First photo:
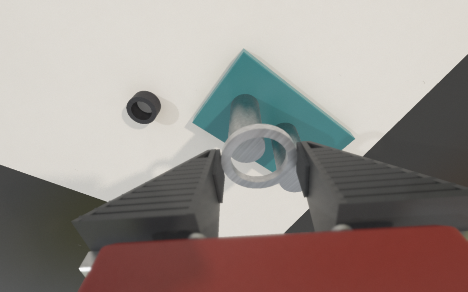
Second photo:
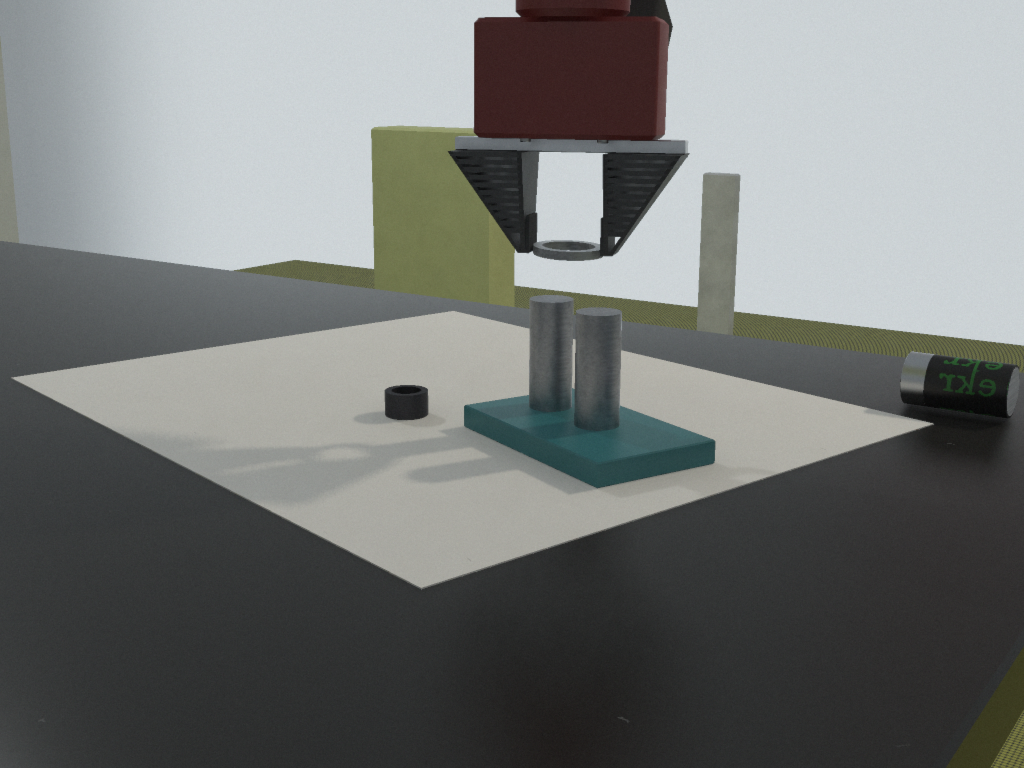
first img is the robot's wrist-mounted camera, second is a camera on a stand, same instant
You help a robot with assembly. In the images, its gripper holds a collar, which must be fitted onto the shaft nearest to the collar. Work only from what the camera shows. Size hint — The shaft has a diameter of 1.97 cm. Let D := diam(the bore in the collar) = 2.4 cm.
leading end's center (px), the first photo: (258, 155)
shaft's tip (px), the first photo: (246, 147)
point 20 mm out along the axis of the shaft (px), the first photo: (247, 172)
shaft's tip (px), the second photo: (551, 298)
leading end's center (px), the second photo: (568, 254)
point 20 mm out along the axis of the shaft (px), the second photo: (552, 254)
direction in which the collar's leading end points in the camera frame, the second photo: [-0.03, 0.96, 0.27]
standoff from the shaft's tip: 19.0 mm
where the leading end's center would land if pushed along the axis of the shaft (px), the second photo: (567, 296)
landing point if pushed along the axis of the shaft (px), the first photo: (256, 133)

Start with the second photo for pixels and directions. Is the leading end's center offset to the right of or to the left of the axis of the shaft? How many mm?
7.3 mm right

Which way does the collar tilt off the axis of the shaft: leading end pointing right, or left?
left

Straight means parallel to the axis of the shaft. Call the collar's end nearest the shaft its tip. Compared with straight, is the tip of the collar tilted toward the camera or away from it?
The tip is tilted 2° away from the camera.

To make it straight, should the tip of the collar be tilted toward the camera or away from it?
The tip should be tilted 2° toward the camera.

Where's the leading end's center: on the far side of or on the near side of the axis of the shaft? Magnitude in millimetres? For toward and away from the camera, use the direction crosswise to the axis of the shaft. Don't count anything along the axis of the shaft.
6.8 mm to the far side

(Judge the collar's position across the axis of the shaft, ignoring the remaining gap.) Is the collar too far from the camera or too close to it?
Too far from the camera, by 6.8 mm.
